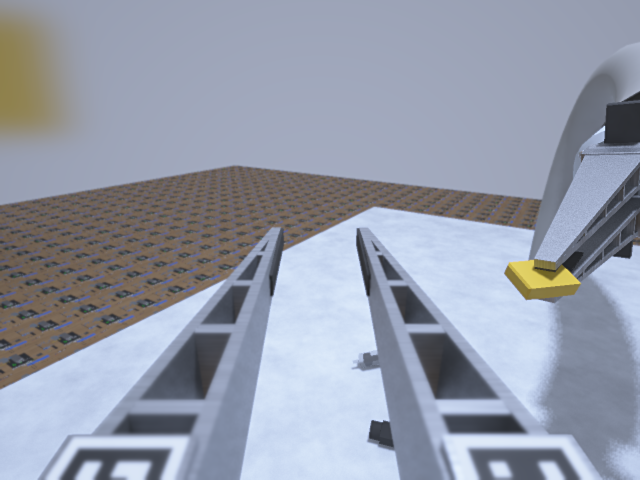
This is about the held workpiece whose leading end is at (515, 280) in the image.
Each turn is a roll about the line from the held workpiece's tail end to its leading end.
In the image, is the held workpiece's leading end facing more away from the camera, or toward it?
Toward
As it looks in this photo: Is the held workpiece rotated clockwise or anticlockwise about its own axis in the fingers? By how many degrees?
Clockwise, 18 degrees
